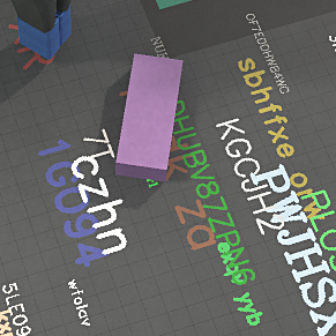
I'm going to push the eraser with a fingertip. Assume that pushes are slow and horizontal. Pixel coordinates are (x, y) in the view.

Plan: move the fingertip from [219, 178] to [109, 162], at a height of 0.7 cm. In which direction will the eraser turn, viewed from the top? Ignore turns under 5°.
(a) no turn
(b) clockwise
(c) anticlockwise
b
